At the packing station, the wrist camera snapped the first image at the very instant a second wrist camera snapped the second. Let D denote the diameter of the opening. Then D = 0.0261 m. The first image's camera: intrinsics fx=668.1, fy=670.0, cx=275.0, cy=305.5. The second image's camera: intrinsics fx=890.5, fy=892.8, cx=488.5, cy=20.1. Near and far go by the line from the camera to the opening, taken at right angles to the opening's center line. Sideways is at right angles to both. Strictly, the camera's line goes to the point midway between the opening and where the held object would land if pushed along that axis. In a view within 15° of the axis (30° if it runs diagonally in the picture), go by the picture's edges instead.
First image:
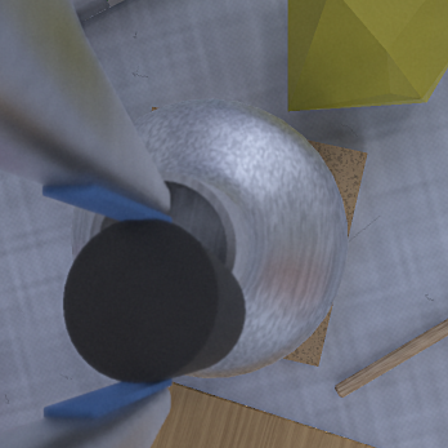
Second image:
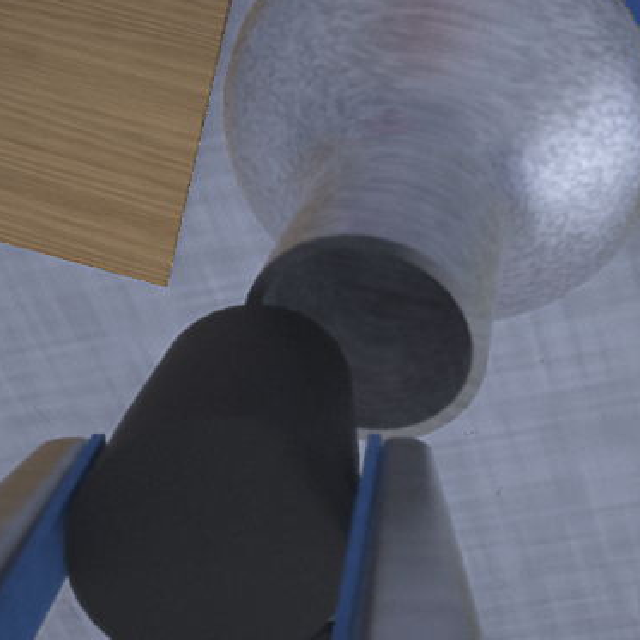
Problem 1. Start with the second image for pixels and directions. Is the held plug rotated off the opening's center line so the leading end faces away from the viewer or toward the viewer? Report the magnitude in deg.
Away, 13°

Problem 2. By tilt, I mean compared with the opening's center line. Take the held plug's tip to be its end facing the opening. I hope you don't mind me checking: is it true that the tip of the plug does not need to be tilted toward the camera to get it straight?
No
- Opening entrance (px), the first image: (162, 247)
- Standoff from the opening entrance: 3 mm
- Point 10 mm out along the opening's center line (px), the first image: (149, 248)
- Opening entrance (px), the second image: (363, 342)
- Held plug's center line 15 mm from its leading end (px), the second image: (232, 481)

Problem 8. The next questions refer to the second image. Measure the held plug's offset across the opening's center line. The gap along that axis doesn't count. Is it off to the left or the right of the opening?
left

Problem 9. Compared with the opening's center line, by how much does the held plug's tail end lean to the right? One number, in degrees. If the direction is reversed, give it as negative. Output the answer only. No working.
8
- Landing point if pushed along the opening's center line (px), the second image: (264, 373)
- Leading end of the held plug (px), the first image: (189, 312)
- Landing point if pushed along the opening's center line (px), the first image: (192, 310)
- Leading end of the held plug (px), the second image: (254, 393)
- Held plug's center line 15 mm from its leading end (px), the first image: (159, 304)
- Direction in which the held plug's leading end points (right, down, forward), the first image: [0.21, 0.10, 0.97]
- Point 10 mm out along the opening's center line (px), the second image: (341, 405)

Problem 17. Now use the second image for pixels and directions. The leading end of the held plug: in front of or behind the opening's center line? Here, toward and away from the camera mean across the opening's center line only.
Behind

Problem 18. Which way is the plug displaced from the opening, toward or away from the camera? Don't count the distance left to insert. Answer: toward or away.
away

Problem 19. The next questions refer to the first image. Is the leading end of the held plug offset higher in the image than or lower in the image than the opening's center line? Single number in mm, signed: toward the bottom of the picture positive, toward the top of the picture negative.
13

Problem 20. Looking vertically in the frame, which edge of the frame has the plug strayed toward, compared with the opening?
The bottom edge
